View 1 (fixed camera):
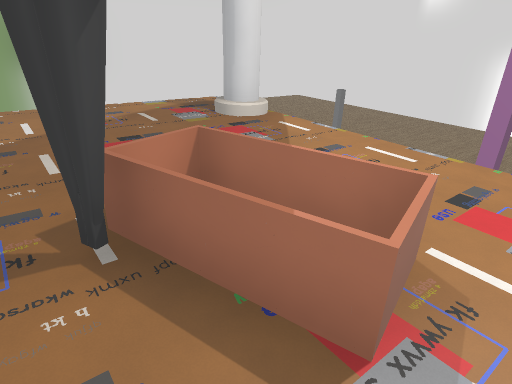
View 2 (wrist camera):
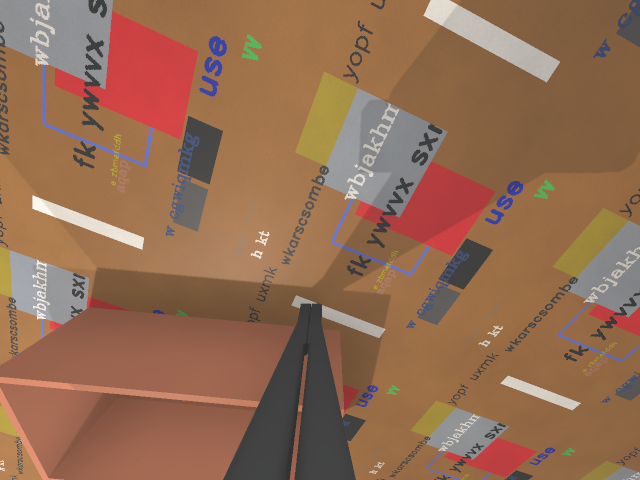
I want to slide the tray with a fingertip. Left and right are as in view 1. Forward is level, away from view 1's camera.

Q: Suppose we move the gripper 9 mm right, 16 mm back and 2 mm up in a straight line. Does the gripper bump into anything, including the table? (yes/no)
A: no
